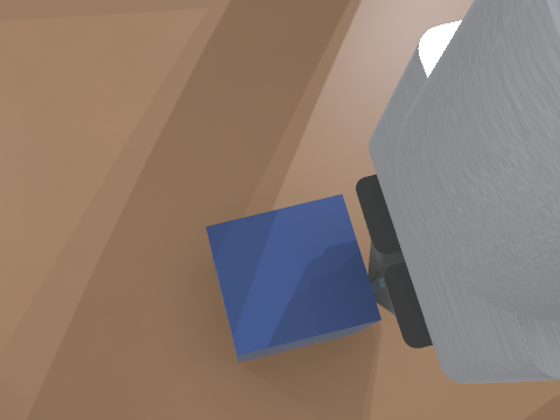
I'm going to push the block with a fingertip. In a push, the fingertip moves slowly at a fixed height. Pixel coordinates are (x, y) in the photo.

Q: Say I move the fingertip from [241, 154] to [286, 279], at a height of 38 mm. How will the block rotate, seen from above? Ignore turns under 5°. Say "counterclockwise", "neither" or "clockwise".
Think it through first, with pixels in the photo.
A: In the photo, it goes mostly down.
The center of mass is at [286, 284]. Projected to the push's height, it's at [288, 279].
The push's line passes through the center of mass.
Pushing down, through the center of mass, slides it with almost no turn.
Answer: neither
